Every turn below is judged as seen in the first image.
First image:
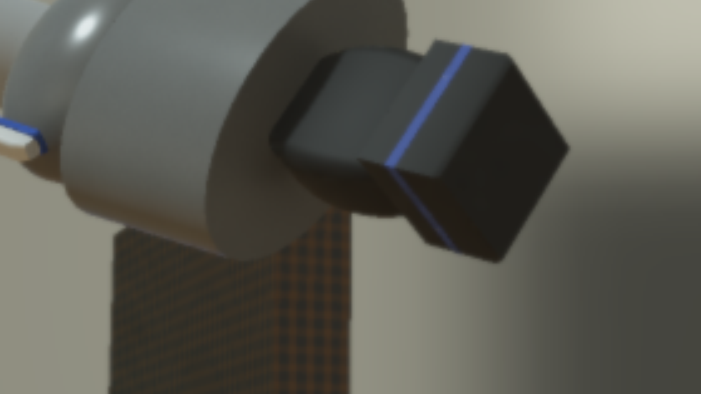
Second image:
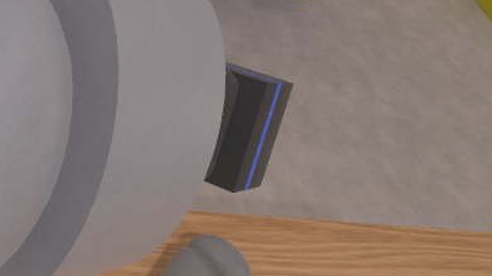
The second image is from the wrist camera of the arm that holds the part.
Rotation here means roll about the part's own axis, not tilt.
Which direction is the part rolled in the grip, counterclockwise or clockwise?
Counterclockwise

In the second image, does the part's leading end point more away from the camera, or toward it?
Away
